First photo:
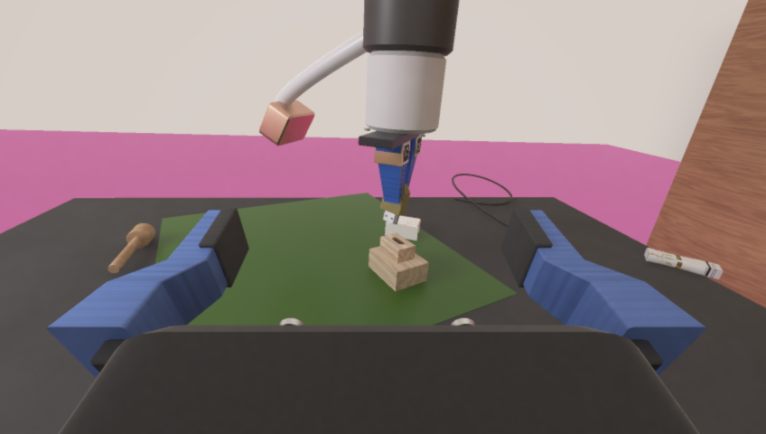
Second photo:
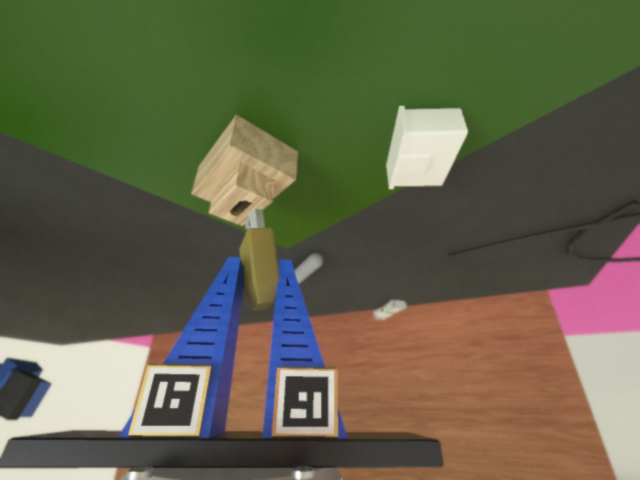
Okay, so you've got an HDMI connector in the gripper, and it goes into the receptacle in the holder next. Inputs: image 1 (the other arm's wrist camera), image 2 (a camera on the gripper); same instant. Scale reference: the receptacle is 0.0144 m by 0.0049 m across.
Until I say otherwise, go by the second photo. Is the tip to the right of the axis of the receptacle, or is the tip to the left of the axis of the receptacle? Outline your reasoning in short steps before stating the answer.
Tip at (252, 217), receptacle at (239, 208)
Gap along the axis ≈ 11.6 mm
Pushed straight in, it lands at (256, 193)
Its miss has a component of 14.4 px to the right
Scale that way ≈ 2.44 px/mm
Offset = 14.4 / 2.44 = 5.9 mm
Answer: Right
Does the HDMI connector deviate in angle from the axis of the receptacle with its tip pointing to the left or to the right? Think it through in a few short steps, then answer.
Tip at (252, 217)
30 mm back along its center line: (261, 292)
If it were straight, that would be at (242, 291)
The difference has a component of 19.9 px to the right
At about 2.92 px/mm, that's 19.9 / 2.92 = 6.8 mm
Its rear end leans asin(6.8 / 30) = 13° that way, so its tip points to the left
Answer: Left
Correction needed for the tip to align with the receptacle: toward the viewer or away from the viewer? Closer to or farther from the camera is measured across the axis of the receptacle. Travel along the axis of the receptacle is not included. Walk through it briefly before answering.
The second photo: tip at (252, 217), receptacle at (239, 208)
The first photo: tip at (389, 221), receptacle at (397, 240)
Let g be the gap along the axis, d the offset away from the second photo's camera, and s the offset to the right in the second photo
s ≈ 5.9 mm
In the second photo it looks 2.5 mm out along the axis: 0.84 g + 0.54 d - 0.01 s = 2.5
In the first photo it looks -8.6 mm across the axis (right is positive): 0.87 d + 0.49 s = -8.6
Solving: g = 11.5 mm, d = -13.2 mm
Answer: Away
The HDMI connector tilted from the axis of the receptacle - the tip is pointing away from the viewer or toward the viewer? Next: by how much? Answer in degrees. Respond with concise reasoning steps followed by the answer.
If it were straight, the HDMI connector would be seen about 58° from end-on
It's seen about 64° from end-on
Its rear end leans 64 - 58 = 6° away from the viewer, so its tip points toward the viewer
Answer: Toward, 6 deg
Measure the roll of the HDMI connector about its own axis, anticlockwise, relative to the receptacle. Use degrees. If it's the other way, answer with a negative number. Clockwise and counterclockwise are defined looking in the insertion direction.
19
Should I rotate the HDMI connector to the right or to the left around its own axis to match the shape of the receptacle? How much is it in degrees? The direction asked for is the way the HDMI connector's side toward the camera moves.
Right, 19 deg
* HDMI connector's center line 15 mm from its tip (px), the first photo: (393, 205)
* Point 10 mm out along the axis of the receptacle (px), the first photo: (398, 230)
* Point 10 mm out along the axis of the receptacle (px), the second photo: (236, 227)
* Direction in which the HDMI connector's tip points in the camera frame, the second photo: [-0.18, -0.92, 0.34]
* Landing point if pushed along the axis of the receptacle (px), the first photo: (388, 233)
